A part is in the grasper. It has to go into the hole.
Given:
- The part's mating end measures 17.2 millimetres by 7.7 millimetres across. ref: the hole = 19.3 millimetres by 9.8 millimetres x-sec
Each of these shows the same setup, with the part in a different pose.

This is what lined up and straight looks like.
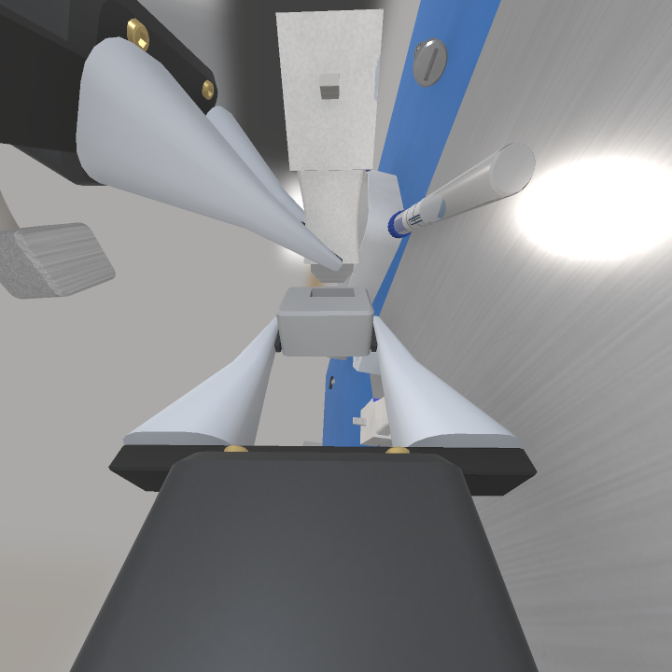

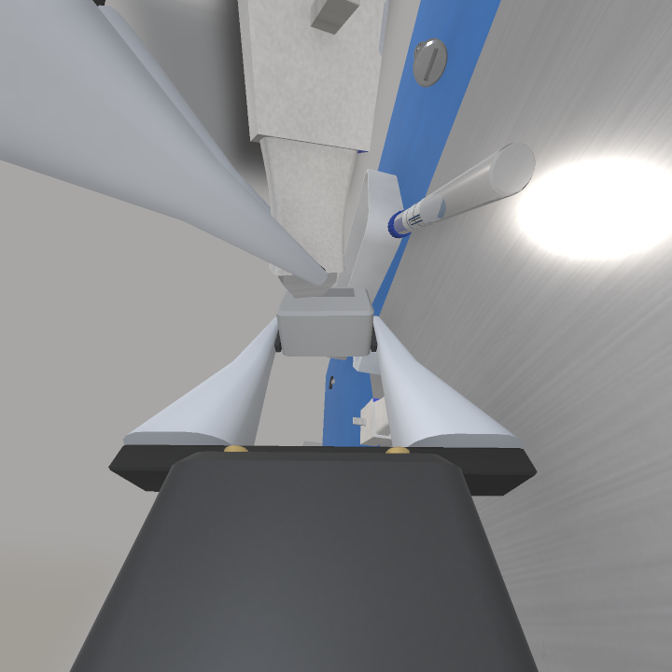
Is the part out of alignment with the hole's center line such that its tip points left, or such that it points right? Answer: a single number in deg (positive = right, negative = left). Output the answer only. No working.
-5

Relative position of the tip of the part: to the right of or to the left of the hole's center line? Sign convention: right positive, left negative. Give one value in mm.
-9.8

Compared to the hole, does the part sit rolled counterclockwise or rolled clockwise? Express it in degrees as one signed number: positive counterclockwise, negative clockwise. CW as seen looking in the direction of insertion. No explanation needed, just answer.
24

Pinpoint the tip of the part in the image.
[307, 294]

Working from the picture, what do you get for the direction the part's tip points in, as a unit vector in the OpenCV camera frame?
[-0.07, 0.83, 0.55]

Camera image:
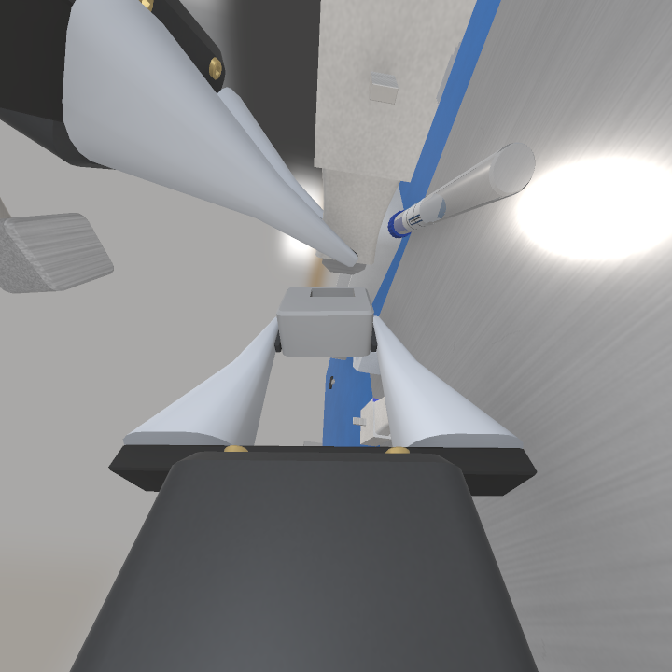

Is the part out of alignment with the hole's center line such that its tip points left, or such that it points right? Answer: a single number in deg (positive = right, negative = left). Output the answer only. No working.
-8

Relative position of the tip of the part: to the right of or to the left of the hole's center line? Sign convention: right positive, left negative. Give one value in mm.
4.1

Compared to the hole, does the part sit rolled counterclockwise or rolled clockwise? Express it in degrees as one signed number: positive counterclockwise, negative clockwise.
-2

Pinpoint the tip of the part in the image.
[342, 270]

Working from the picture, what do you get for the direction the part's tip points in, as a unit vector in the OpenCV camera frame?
[-0.11, 0.53, 0.84]

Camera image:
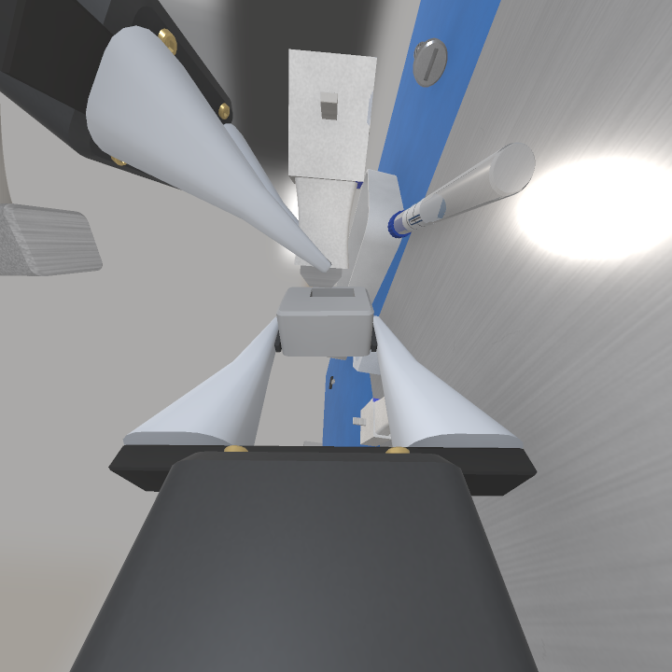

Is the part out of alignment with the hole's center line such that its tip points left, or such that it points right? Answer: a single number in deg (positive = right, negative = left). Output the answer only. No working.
-5

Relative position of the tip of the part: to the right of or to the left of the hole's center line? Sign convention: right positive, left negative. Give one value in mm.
-5.2

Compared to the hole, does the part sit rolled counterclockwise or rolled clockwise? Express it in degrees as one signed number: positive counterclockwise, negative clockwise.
0

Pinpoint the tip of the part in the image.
[320, 286]

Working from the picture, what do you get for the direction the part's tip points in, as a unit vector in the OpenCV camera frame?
[-0.07, 0.92, 0.38]

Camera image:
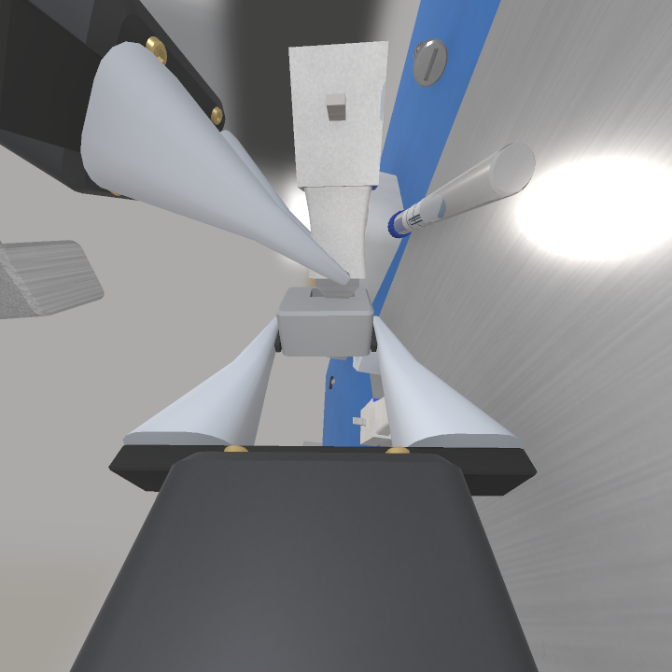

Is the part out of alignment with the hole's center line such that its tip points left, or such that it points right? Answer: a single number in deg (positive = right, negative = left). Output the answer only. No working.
0

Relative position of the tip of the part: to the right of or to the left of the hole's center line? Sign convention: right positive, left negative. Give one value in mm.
2.2

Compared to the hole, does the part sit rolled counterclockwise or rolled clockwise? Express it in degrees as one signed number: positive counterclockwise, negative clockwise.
-3

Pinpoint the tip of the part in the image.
[337, 296]

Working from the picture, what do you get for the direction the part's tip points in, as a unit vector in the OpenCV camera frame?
[0.01, 0.90, 0.44]

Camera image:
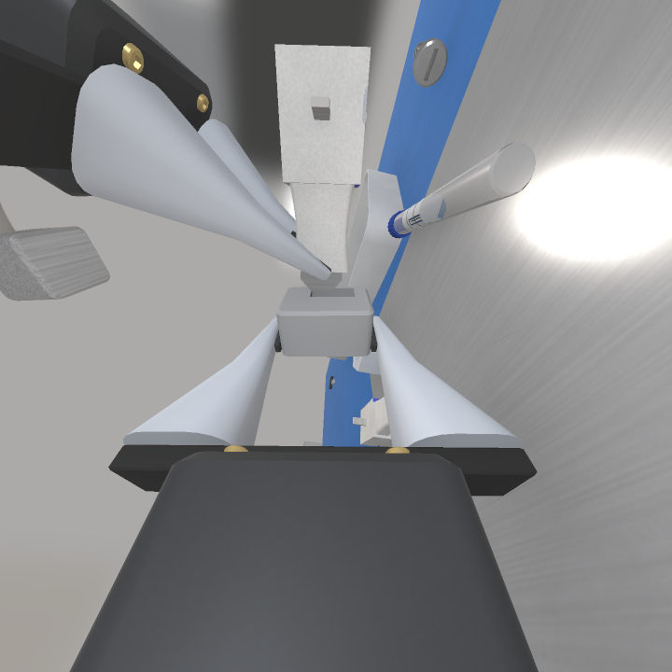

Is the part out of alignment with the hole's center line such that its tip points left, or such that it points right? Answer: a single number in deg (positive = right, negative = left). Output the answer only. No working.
-2

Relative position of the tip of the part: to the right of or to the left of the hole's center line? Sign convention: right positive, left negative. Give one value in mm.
-4.8

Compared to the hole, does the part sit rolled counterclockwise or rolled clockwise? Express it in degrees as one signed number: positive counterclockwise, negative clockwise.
0

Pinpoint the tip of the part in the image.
[321, 289]

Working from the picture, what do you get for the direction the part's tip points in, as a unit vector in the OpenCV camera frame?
[-0.03, 0.88, 0.48]

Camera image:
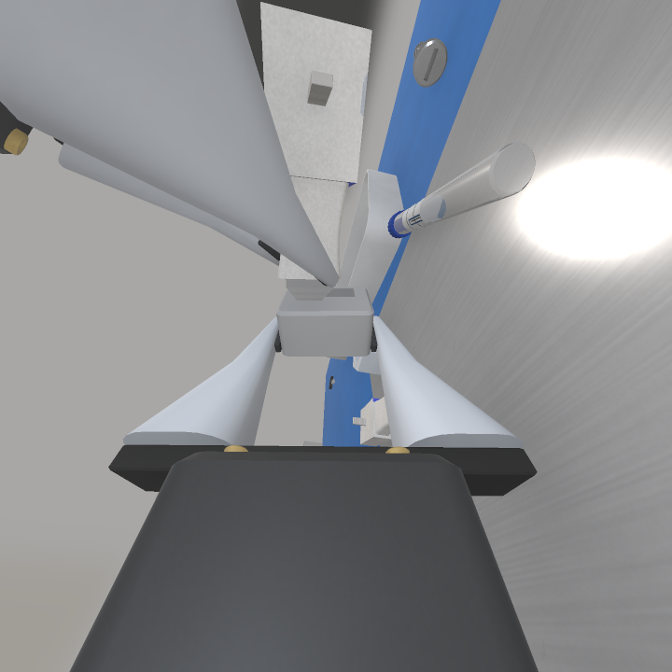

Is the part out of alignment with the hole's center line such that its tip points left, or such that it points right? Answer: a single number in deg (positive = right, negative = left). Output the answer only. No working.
-5

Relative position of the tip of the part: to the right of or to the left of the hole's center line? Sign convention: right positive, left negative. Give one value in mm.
-10.0

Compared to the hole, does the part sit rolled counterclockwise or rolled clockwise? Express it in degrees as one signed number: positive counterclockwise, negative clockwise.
12

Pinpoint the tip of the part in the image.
[308, 298]

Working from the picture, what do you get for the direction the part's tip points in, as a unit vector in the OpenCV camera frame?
[-0.07, 0.89, 0.44]

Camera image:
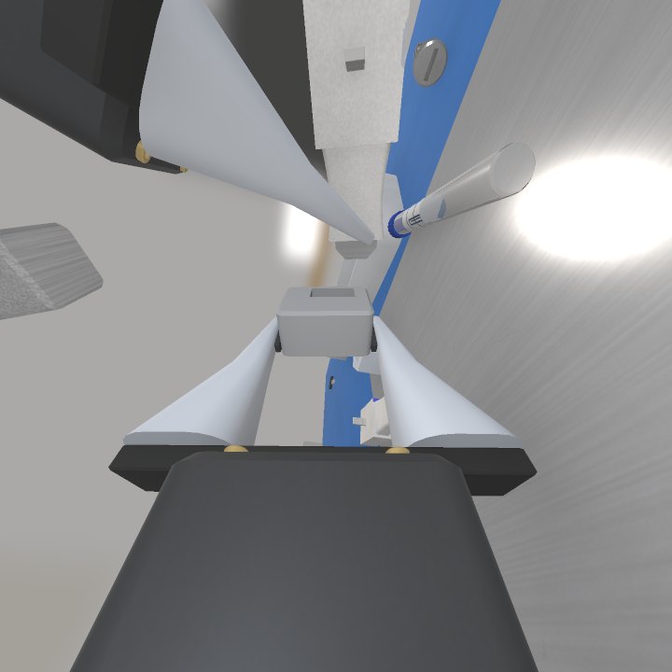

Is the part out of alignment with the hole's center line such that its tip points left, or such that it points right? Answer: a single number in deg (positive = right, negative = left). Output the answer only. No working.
3

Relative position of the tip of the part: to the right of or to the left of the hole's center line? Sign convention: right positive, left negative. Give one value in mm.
10.2

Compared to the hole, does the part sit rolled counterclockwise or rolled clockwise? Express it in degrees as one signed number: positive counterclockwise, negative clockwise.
-5

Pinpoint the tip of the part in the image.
[356, 257]

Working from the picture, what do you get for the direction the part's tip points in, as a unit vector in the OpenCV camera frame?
[0.07, 0.77, 0.63]
